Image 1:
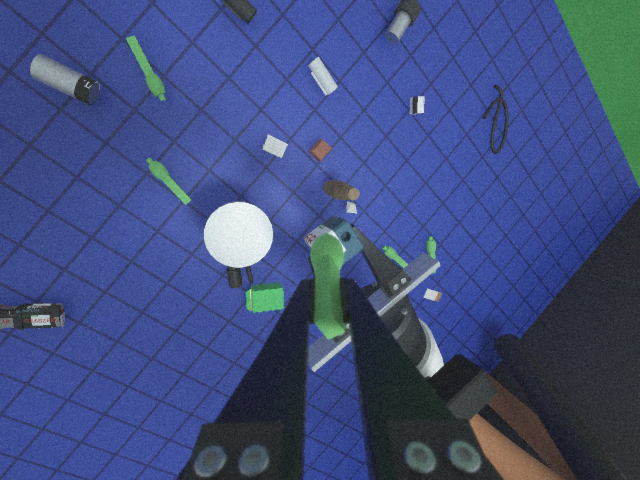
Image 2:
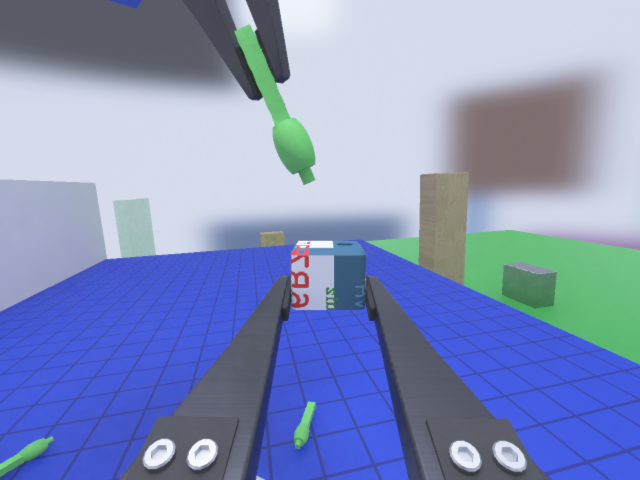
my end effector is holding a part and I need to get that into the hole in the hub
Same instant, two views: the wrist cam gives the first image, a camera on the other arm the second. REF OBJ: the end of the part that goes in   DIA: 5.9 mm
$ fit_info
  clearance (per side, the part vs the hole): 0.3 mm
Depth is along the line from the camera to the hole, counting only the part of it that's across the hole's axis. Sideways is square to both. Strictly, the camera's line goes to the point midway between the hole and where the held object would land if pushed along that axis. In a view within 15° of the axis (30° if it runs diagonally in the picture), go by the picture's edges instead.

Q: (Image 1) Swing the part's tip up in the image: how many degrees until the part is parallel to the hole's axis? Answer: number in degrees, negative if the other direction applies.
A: -22
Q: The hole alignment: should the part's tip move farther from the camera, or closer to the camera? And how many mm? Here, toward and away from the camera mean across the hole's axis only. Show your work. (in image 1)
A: Image 1: tip at (326, 237), hole at (346, 236)
Image 2: tip at (309, 182), hole at (344, 244)
Let g be the gap along the axis, d the offset away from image 1's camera, and s the offset downward in image 1
s ≈ 6.2 mm
In image 1 it looks -8.7 mm out along the axis: 0.46 g + 0.89 d - 0.03 s = -8.7
In image 2 it looks 27.1 mm out along the axis: 0.98 g - 0.16 d - 0.09 s = 27.1
Solving: g = 24.6 mm, d = -22.3 mm
So: 22.3 mm farther
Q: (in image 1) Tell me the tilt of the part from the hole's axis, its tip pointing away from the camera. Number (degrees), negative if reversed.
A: 9
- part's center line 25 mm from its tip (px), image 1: (327, 263)
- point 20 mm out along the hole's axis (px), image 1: (360, 244)
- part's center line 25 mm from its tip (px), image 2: (286, 128)
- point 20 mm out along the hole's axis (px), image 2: (345, 193)
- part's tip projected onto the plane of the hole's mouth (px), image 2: (310, 236)
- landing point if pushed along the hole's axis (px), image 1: (312, 228)
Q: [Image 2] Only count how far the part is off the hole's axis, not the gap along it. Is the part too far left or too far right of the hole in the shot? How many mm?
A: Left, 14.8 mm
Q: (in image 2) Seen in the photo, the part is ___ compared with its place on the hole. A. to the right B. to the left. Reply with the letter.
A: B
